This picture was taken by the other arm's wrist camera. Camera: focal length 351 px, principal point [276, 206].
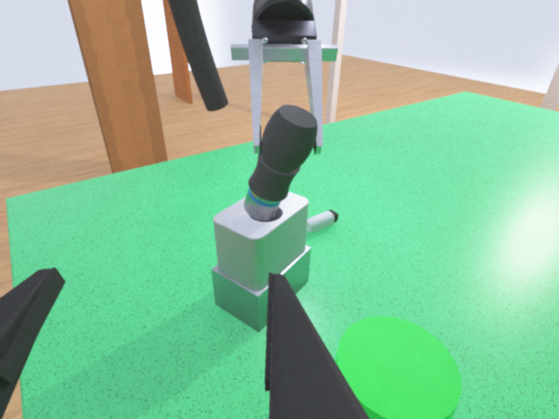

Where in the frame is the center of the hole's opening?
[265, 212]

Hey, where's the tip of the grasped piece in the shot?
[259, 208]

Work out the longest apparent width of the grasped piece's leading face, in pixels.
32

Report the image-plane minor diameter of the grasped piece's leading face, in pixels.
21

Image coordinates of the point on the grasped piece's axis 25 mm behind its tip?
[269, 185]

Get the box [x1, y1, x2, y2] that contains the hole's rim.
[248, 203, 282, 221]

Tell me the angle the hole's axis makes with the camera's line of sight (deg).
57

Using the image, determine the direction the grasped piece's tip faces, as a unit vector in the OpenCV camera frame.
[-0.32, 0.70, 0.64]

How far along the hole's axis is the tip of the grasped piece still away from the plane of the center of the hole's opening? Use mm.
6 mm

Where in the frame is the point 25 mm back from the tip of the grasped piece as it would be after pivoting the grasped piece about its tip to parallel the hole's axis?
[258, 180]

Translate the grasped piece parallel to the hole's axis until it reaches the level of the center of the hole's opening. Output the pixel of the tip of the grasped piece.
[259, 215]

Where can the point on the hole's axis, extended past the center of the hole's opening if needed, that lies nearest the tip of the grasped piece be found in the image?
[265, 205]

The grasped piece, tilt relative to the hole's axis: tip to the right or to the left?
left

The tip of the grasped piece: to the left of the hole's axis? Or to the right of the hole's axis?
left

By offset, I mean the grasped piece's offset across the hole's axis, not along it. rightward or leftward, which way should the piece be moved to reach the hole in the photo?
rightward

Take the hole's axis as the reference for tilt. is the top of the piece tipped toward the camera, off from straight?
yes

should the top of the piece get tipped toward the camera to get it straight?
no
